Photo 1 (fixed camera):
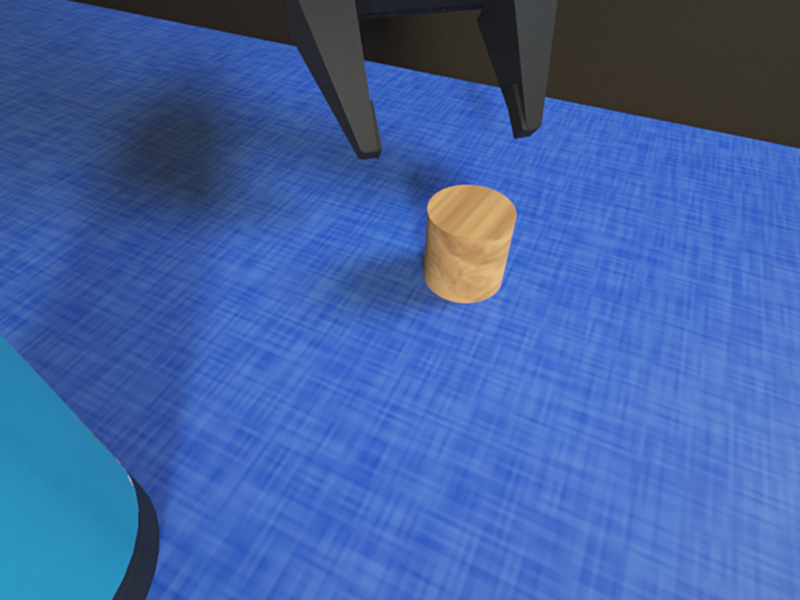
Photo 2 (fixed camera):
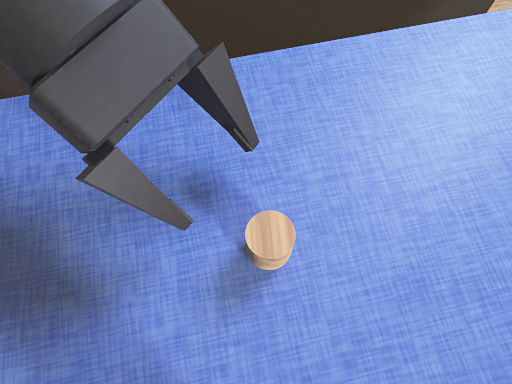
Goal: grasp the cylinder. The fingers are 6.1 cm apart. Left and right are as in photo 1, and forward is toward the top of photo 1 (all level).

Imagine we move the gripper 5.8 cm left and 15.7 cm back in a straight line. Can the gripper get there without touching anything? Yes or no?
No
